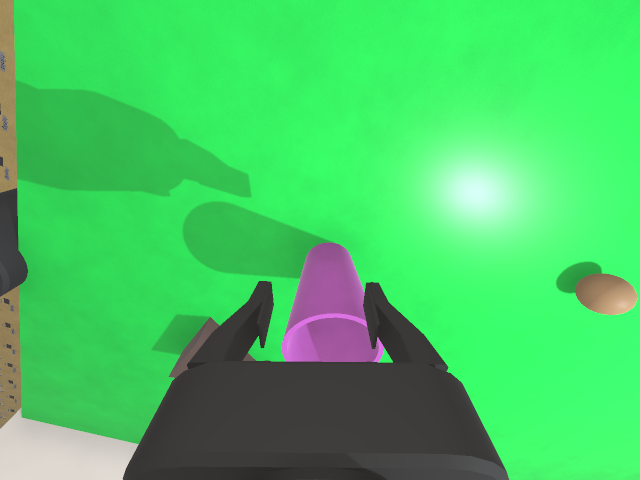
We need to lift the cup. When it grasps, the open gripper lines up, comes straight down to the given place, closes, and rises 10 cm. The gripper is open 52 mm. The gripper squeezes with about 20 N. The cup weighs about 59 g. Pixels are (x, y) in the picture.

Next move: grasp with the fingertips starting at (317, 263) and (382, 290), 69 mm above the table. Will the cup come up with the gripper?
No
